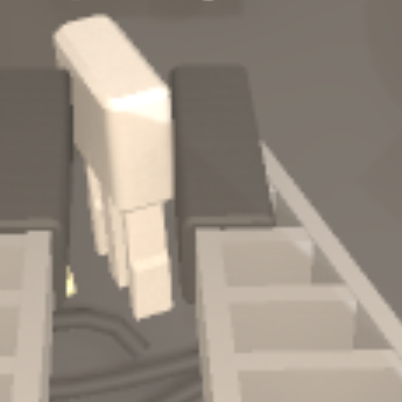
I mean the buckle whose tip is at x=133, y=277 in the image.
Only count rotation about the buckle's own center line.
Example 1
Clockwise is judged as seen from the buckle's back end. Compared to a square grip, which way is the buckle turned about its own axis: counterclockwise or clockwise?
Counterclockwise
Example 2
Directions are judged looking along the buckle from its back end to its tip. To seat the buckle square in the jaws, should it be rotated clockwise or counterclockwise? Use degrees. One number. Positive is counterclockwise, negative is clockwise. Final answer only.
-19
